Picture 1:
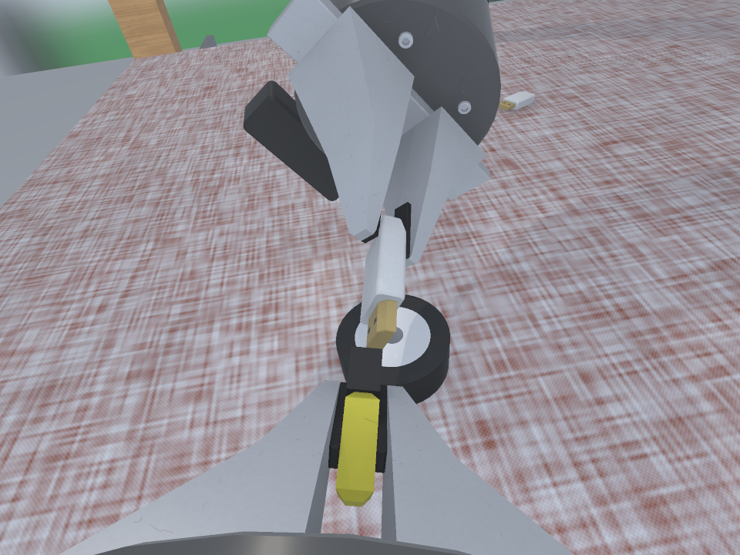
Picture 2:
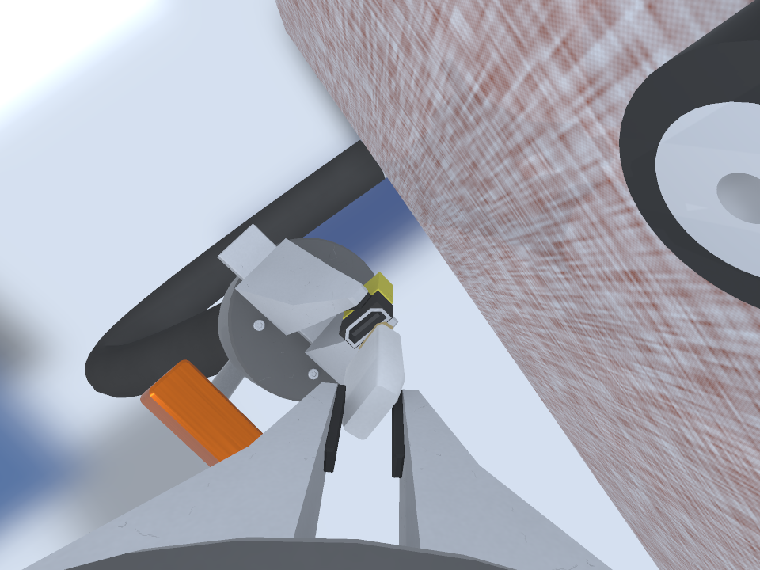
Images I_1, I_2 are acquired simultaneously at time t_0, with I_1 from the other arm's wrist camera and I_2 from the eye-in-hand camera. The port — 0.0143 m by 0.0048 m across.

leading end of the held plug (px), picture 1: (379, 342)
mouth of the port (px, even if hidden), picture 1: (365, 360)
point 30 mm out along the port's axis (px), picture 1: (374, 262)
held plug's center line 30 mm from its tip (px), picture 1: (384, 251)
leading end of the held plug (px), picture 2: (373, 339)
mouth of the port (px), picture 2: (365, 325)
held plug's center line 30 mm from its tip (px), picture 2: (371, 394)
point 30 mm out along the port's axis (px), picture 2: (358, 377)
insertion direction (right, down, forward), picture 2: [0.03, -0.35, 0.94]
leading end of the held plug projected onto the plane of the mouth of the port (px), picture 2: (374, 330)
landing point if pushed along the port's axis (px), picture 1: (377, 363)

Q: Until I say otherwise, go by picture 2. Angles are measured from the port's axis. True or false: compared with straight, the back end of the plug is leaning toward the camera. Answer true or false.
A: true

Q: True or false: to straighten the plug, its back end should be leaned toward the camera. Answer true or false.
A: false

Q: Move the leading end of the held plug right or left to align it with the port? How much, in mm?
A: left, 3.0 mm

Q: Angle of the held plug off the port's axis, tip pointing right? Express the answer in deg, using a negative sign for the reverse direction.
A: -1

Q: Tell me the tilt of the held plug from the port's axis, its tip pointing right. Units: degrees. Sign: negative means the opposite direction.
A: -1

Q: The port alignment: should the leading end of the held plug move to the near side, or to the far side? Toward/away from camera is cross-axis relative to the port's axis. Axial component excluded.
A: near side

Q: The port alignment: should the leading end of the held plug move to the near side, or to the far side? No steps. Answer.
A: near side

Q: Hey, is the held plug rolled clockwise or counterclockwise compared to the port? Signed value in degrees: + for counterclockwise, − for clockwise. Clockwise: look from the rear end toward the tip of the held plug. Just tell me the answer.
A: 13

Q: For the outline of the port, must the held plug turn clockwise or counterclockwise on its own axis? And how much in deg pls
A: clockwise, 13 degrees

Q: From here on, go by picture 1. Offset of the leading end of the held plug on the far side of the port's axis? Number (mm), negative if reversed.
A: 1.0
